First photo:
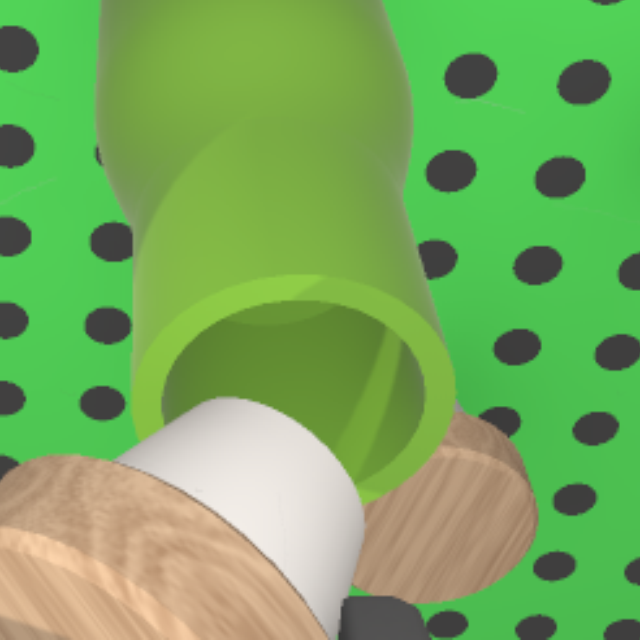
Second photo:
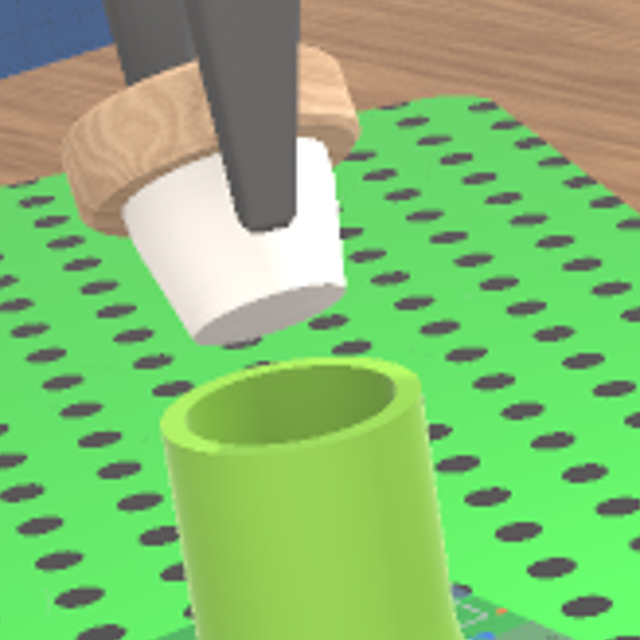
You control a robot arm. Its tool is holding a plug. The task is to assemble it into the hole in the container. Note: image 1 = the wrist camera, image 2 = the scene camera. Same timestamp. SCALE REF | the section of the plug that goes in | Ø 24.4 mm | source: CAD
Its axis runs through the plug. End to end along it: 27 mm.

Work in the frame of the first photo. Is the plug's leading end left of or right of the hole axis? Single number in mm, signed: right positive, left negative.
-3.2
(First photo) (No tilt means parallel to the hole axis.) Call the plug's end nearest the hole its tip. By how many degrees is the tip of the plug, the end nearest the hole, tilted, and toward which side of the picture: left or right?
33.1° to the right
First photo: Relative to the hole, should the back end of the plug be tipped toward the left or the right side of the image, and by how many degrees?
Toward the right side, 33.1 degrees
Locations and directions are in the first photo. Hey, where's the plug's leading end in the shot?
[268, 485]
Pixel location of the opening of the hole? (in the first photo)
[293, 403]
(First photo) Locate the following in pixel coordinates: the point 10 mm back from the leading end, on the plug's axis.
[209, 565]
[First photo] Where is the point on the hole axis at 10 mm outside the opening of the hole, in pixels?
[304, 484]
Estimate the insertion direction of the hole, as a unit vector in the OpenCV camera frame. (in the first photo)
[0.00, -0.46, 0.89]
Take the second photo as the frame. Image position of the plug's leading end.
[269, 314]
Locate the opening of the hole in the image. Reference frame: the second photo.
[291, 404]
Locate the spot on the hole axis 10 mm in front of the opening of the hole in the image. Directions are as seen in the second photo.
[278, 323]
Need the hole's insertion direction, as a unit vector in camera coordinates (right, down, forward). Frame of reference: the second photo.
[0.11, 0.94, 0.32]
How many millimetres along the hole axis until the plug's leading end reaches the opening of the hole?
10.1 mm
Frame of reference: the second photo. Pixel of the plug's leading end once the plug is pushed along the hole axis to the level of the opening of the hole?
[282, 396]
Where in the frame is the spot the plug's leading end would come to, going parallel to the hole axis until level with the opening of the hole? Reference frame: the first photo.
[259, 403]
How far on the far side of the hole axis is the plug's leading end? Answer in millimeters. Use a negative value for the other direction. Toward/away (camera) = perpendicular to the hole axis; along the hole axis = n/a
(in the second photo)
+3.1
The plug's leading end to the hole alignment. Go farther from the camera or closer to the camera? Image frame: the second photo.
closer
